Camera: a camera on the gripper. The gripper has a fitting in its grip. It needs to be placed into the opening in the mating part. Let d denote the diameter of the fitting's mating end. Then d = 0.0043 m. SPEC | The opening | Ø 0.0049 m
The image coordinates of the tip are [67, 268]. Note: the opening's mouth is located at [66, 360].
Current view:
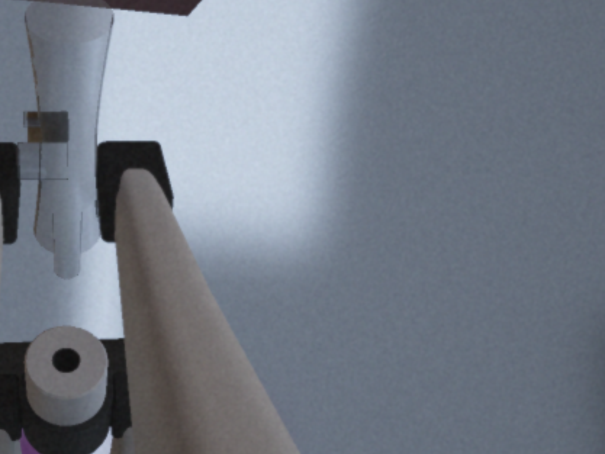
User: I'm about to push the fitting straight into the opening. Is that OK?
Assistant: Yes. It's lined up and straight, so slide it straight in.
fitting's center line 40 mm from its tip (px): [68, 67]
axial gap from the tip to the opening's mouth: 28 mm
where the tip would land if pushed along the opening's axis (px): [67, 360]
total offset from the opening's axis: 0 mm
